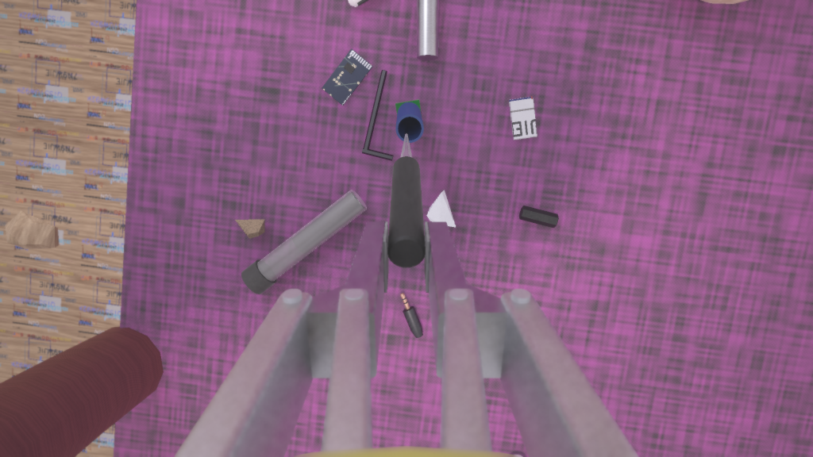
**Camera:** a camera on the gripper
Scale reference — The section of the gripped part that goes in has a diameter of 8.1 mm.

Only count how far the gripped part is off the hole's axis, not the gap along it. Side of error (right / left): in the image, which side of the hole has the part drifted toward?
Left

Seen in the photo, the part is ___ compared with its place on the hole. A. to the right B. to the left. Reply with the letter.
B

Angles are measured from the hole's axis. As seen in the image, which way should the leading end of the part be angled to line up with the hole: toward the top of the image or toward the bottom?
bottom

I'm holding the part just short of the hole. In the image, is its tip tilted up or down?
Up

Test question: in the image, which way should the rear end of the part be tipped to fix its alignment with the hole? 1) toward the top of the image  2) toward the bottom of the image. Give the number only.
1
